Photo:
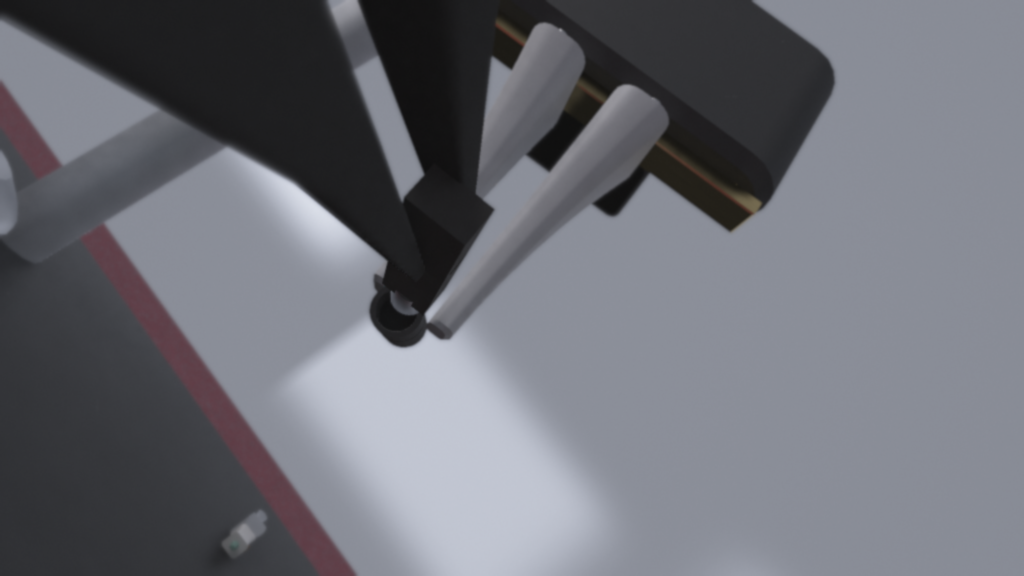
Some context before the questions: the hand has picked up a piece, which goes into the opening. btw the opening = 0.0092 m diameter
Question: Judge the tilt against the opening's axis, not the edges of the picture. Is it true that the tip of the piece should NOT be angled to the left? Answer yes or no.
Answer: yes

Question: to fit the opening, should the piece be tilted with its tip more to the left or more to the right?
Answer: right

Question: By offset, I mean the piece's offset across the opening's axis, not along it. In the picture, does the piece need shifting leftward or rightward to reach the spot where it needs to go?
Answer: It needs shifting leftward.

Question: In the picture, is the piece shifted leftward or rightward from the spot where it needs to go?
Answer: It's shifted rightward.

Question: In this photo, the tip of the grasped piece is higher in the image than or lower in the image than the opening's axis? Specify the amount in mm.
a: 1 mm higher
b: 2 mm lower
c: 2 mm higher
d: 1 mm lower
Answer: c

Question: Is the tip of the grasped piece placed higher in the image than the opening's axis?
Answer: yes
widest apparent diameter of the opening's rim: 42 px
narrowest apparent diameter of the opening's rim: 41 px
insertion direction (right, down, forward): [-0.10, 0.19, 0.98]
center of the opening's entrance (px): [396, 310]

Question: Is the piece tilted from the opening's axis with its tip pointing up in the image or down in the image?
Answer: down

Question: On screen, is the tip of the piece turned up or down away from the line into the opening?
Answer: down
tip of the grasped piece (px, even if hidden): [409, 296]
